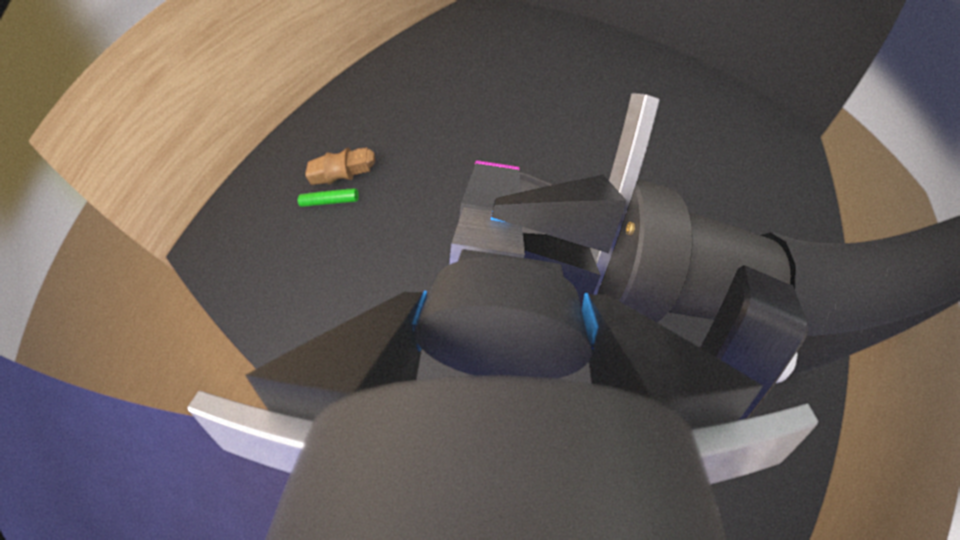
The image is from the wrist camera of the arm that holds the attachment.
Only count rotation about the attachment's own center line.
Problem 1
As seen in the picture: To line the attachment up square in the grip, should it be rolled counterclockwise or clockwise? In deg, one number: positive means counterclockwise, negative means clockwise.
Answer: 8
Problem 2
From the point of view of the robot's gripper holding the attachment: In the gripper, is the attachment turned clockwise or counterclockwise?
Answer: clockwise
